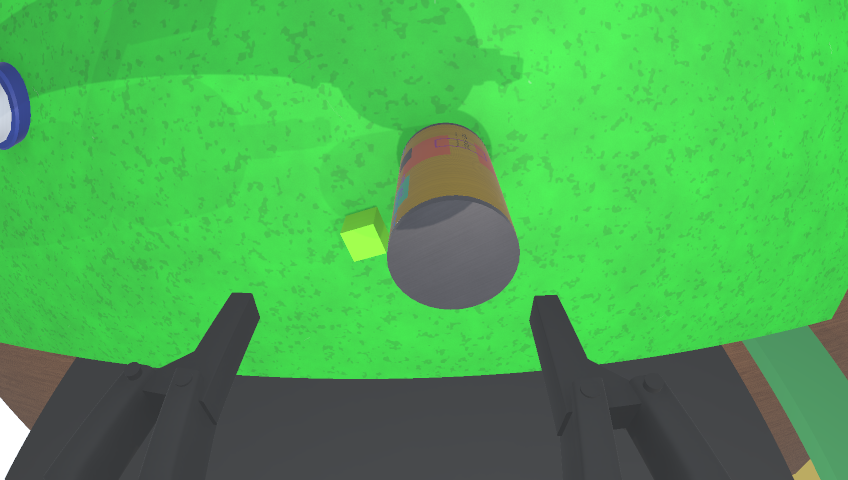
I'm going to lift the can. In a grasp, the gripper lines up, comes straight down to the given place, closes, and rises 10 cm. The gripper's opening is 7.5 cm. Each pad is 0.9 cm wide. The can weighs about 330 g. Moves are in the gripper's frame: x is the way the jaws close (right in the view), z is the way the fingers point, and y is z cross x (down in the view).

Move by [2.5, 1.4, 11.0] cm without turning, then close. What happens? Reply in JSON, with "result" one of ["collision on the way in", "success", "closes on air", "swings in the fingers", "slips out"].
{"result": "slips out"}

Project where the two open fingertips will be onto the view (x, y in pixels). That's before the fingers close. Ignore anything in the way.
[383, 181] and [531, 182]

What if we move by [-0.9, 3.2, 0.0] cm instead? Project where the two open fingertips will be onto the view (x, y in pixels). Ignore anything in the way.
[256, 376] and [486, 383]

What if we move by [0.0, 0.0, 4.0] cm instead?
[293, 230] and [508, 230]
